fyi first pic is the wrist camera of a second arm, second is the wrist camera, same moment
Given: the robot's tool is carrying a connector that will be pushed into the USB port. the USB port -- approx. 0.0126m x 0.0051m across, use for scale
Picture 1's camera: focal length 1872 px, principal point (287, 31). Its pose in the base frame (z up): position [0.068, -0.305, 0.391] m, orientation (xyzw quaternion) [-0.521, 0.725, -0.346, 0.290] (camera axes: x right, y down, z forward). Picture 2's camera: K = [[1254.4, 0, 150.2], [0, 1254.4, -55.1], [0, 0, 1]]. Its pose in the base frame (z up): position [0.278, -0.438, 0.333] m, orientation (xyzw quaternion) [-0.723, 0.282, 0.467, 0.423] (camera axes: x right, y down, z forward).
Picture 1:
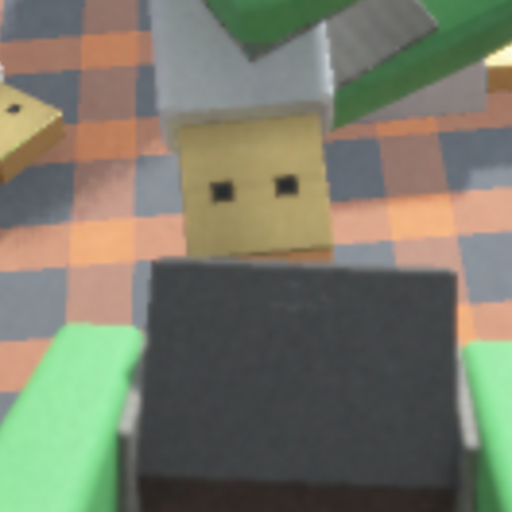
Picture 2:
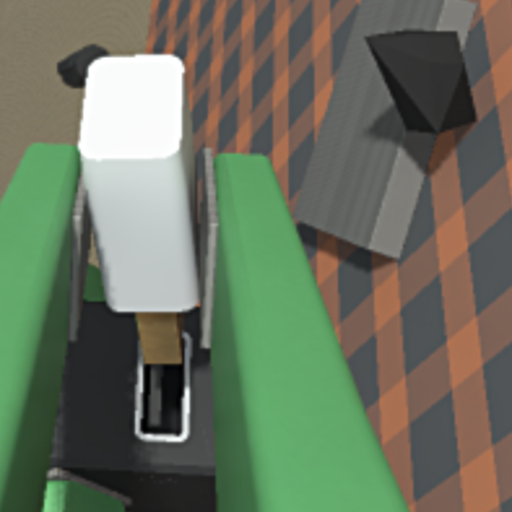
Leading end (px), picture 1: (261, 263)
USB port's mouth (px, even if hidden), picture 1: (302, 378)
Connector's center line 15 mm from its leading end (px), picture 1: (244, 95)
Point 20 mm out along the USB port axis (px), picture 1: (310, 156)
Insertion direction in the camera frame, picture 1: [-0.04, 0.84, -0.53]
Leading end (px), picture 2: (164, 320)
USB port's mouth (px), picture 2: (163, 383)
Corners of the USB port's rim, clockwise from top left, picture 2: (145, 334), (185, 336), (182, 436), (140, 434)
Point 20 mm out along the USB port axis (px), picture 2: (170, 310)
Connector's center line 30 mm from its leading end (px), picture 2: (139, 153)
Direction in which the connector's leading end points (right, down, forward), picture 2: [0.09, 0.77, 0.63]
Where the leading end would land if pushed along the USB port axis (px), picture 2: (161, 354)
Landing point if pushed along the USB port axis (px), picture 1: (255, 374)

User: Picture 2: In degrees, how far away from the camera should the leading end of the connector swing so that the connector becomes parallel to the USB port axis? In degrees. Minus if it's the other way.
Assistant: +7.9

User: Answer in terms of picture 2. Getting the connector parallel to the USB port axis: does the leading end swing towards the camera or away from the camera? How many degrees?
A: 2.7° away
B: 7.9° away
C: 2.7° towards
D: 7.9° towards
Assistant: B

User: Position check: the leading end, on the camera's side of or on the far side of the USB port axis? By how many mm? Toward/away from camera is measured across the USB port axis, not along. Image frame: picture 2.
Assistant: Far side, 4 mm

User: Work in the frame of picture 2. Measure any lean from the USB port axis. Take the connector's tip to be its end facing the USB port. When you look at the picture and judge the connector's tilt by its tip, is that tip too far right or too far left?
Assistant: The tip is too far right.

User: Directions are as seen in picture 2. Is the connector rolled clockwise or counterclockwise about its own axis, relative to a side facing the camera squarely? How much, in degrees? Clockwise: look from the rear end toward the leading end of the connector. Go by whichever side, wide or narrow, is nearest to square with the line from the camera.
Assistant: Clockwise, 9.7°

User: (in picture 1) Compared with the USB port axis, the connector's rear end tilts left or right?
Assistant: Left

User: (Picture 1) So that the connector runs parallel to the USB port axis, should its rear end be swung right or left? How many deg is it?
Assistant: Right, 8.3°
